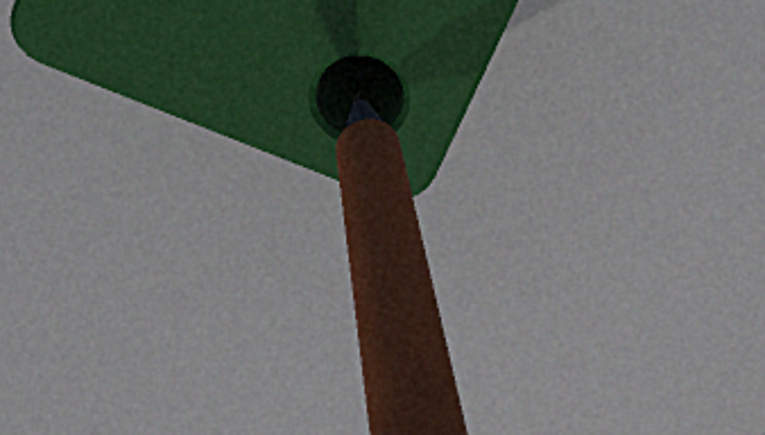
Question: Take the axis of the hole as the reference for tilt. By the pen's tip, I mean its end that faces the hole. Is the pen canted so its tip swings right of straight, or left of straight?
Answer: Left

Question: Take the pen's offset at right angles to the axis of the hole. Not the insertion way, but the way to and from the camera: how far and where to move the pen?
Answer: 0.7 mm farther from the camera

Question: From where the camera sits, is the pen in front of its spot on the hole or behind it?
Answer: in front

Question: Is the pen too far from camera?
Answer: No
